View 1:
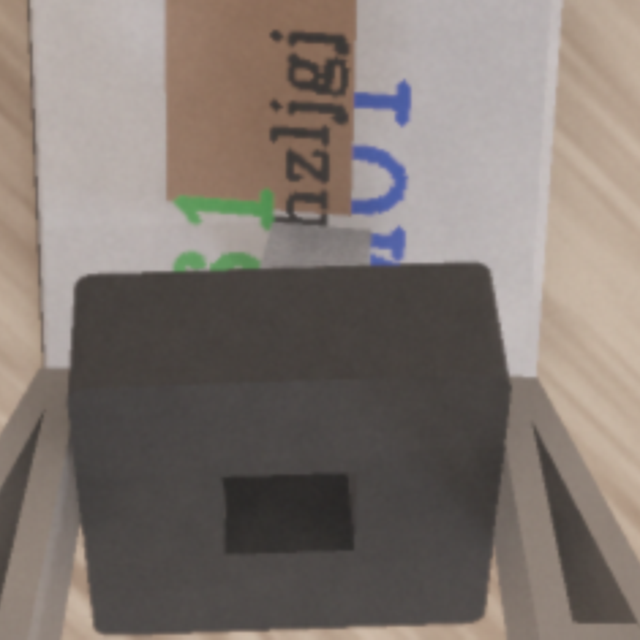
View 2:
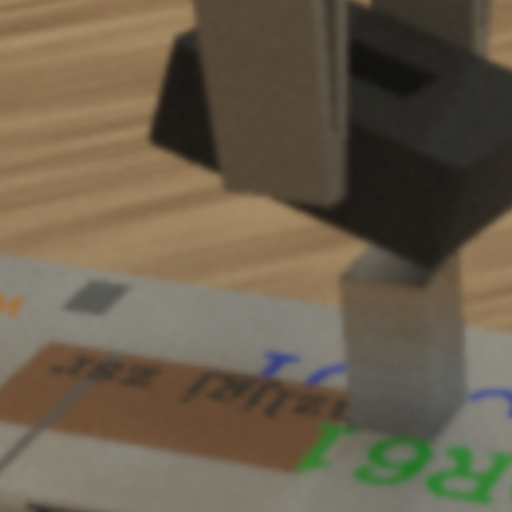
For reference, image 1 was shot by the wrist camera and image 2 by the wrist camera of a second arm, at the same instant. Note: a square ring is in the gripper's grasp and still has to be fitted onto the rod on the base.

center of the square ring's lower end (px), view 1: (283, 397)
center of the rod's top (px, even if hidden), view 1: (297, 377)
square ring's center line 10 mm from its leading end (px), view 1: (289, 507)
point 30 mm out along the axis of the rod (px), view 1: (243, 629)
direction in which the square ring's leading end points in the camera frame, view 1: [-0.03, -0.60, 0.80]
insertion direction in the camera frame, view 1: [0.15, -0.34, 0.93]
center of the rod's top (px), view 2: (399, 262)
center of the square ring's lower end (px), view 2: (348, 166)
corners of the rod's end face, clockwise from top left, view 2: (376, 236), (460, 249), (424, 289), (338, 276)
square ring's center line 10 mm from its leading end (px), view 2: (377, 74)
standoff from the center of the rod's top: 9.7 mm
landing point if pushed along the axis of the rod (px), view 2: (355, 255)
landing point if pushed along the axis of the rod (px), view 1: (298, 328)
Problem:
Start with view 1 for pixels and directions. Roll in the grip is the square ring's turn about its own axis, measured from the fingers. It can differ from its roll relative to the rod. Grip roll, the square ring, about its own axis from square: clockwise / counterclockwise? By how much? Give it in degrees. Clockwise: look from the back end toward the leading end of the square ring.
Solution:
1° counterclockwise
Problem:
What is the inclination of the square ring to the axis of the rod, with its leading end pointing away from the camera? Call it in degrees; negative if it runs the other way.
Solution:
-15
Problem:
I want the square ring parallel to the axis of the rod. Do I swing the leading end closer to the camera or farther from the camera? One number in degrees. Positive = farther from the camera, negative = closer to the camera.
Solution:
15
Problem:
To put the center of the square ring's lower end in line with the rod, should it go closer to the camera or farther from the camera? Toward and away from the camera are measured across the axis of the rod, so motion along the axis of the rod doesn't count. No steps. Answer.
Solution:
farther
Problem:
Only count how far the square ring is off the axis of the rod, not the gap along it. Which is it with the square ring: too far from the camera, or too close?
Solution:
Too close to the camera, 4.8 mm.
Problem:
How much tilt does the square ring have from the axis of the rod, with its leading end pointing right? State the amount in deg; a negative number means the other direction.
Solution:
-13
